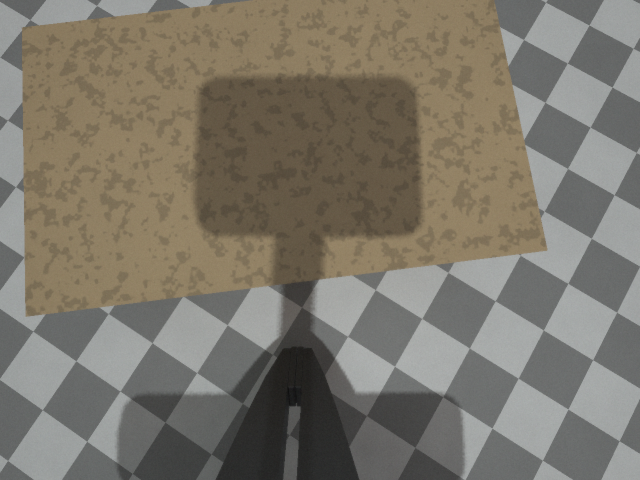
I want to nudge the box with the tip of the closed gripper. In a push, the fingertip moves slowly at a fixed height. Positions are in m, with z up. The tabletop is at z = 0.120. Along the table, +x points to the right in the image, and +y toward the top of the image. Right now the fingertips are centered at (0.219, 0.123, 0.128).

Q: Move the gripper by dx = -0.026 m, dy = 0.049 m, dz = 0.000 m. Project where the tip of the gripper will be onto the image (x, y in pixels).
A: (239, 239)

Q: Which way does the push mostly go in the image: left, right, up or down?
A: up

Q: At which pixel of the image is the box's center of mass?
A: (282, 165)

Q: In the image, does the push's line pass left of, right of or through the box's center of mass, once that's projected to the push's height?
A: Left of it

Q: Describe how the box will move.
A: It slides, and turns clockwise by about 15° (seen from above).
